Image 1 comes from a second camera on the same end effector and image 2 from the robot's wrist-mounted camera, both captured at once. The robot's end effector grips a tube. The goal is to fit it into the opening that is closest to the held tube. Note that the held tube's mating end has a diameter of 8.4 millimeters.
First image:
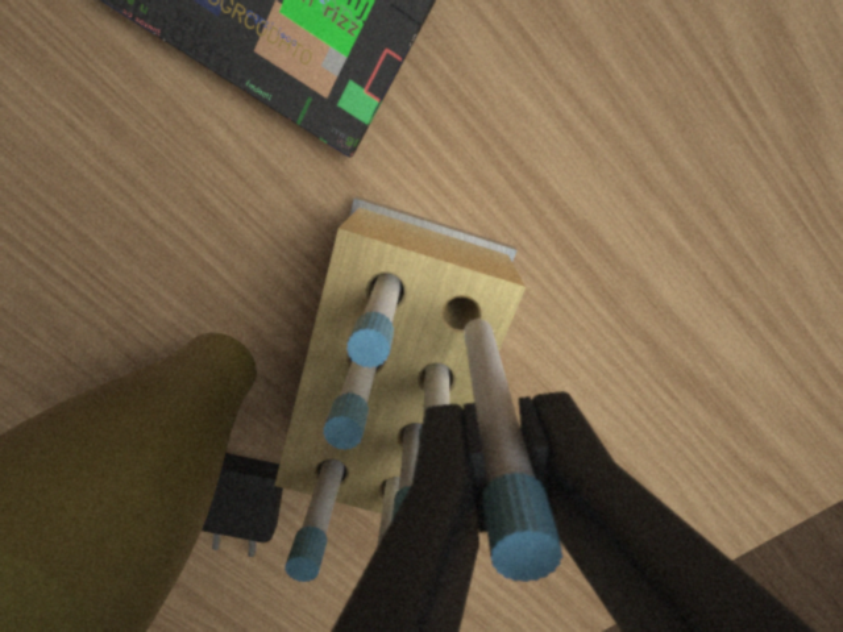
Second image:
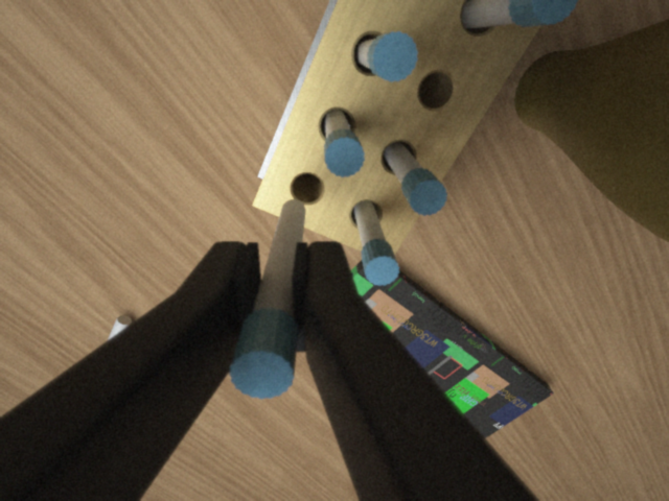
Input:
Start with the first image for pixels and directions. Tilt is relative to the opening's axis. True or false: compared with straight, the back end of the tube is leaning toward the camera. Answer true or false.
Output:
false

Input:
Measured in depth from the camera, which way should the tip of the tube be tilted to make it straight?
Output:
Away from the camera

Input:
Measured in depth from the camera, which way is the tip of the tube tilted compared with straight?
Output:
Toward the camera

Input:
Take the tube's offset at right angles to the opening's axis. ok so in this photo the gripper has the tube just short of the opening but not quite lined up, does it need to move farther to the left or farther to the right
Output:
farther to the left

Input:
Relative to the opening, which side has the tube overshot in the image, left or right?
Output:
Right

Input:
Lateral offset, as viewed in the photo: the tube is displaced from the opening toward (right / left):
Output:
Right

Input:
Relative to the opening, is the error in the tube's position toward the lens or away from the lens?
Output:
Toward the lens

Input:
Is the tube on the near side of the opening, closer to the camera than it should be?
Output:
Yes

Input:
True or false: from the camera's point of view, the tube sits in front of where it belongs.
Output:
True
